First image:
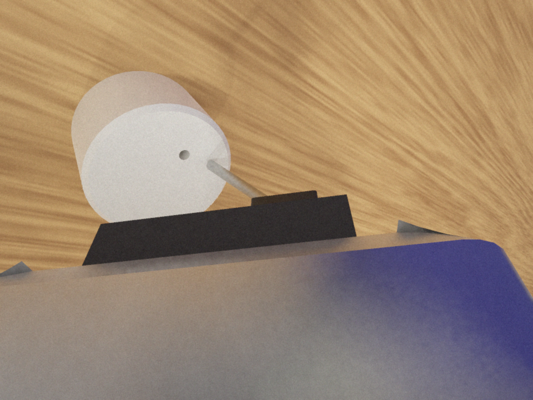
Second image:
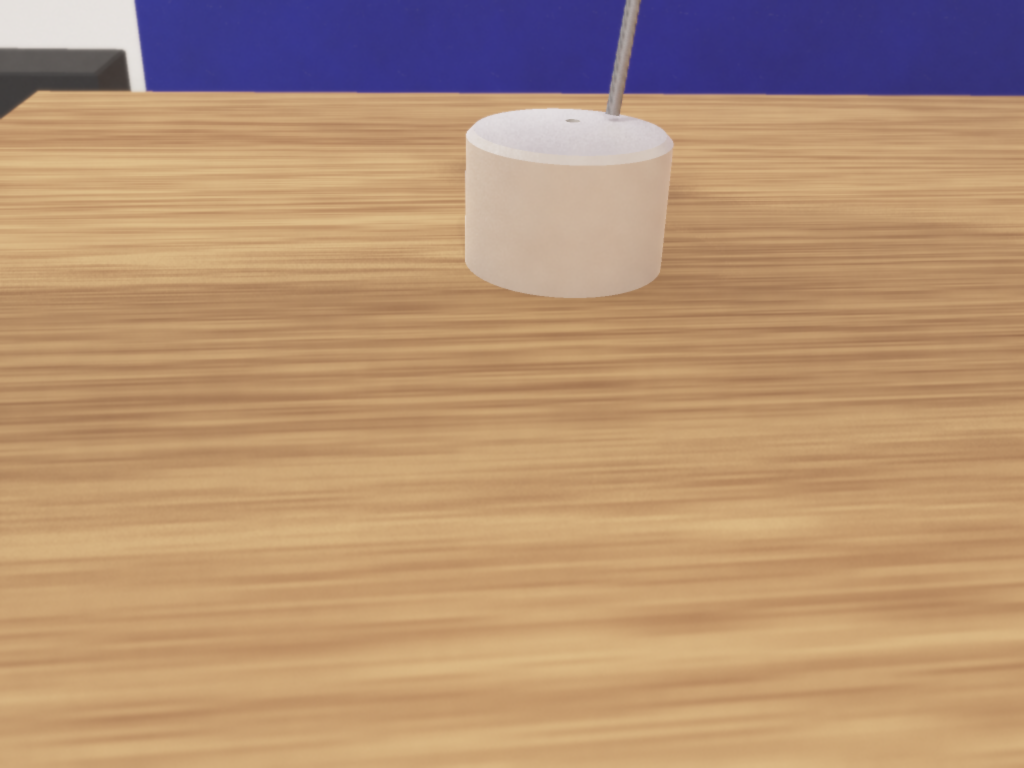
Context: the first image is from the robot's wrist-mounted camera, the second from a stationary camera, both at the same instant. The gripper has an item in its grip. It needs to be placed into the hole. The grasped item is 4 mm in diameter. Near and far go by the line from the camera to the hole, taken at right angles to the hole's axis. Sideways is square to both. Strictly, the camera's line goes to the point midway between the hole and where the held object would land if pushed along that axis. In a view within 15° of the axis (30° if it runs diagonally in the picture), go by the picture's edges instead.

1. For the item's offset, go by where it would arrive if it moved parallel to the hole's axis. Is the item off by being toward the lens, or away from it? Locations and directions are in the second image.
Away from the lens, 2.7 mm.

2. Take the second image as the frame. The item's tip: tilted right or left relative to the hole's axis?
left

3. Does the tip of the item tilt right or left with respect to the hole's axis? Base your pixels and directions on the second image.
left

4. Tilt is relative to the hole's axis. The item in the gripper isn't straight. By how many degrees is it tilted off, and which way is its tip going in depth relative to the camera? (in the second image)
12.0°, tip toward the camera

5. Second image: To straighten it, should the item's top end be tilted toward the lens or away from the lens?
Toward the lens, 12.0 degrees.

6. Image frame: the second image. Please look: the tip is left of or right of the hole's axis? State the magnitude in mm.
right, 11.0 mm
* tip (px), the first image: [210, 165]
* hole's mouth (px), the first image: [184, 155]
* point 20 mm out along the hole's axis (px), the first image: [203, 182]
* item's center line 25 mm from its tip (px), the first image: [250, 191]
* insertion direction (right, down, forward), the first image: [-0.47, -0.56, 0.68]
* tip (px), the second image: [612, 115]
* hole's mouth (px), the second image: [572, 120]
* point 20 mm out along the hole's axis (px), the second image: [577, 47]
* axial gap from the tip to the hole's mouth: 1.6 mm
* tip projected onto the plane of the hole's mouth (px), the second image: [611, 120]
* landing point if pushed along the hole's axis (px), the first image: [209, 163]

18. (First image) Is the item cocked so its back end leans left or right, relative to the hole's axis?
right

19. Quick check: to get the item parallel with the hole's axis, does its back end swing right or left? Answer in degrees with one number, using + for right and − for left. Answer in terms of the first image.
-13.4
